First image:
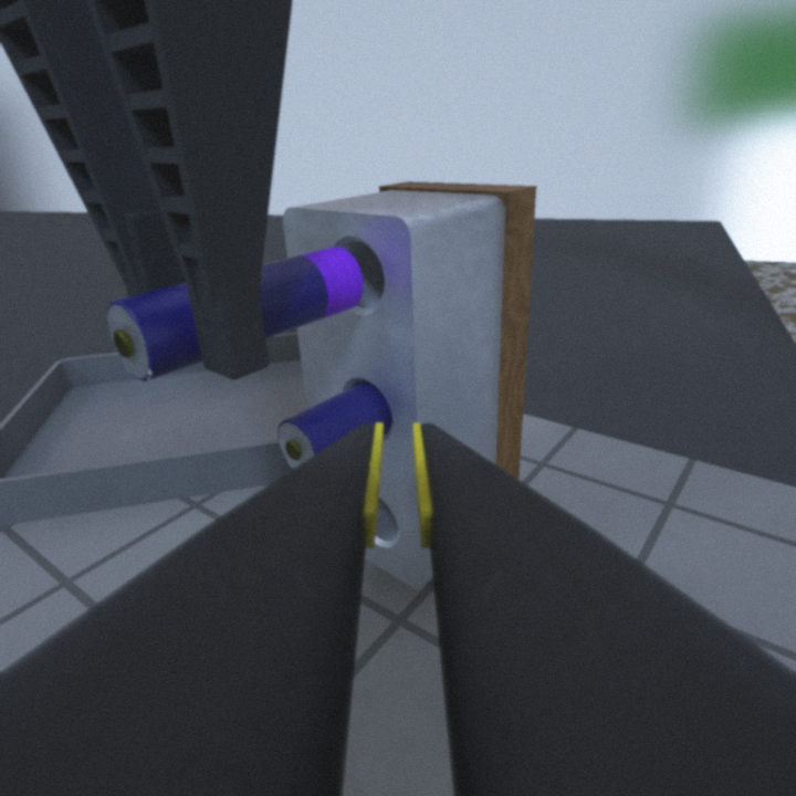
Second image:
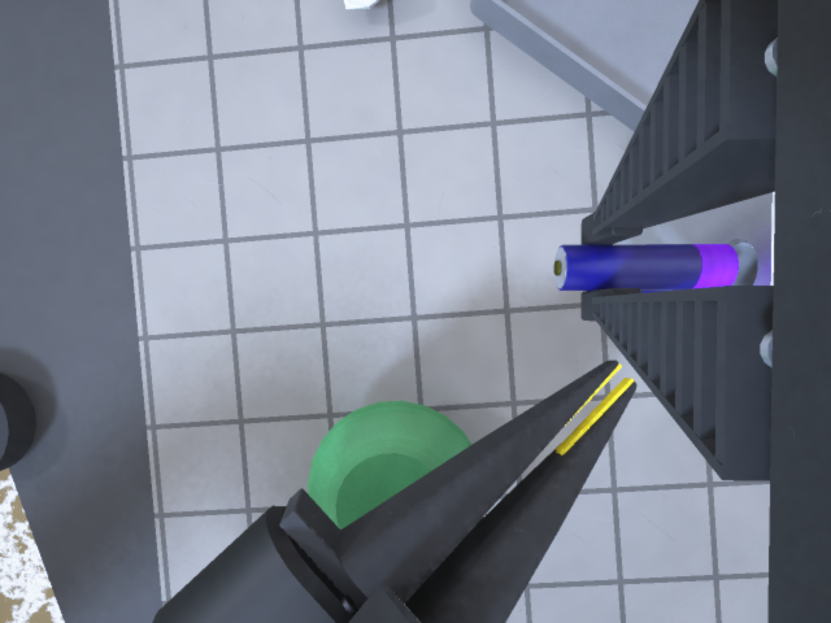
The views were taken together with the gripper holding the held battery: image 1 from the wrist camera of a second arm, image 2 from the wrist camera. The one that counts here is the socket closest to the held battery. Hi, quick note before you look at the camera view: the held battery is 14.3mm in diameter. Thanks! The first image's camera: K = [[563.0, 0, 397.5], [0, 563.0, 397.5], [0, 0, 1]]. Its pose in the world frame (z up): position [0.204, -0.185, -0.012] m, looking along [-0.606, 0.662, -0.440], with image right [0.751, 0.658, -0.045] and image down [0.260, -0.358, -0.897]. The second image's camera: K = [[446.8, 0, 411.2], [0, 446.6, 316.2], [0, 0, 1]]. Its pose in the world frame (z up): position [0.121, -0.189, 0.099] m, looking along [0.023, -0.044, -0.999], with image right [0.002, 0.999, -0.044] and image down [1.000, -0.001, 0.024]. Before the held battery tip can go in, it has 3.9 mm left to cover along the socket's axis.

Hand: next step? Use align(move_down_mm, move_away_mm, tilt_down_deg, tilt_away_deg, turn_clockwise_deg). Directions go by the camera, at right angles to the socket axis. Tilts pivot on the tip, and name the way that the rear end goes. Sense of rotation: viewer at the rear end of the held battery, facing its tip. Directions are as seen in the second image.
align(0.5, 0.4, 0, 0, 0)
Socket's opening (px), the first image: (355, 276)
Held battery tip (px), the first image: (342, 278)
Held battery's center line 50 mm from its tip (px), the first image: (127, 342)
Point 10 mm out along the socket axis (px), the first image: (323, 286)
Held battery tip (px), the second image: (724, 267)
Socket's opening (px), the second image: (736, 268)
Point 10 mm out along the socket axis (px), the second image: (702, 268)
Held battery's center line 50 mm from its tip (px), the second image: (559, 268)
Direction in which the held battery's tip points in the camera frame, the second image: [1.00, 0.00, -0.04]
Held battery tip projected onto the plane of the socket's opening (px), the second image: (737, 267)
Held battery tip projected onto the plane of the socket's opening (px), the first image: (354, 274)
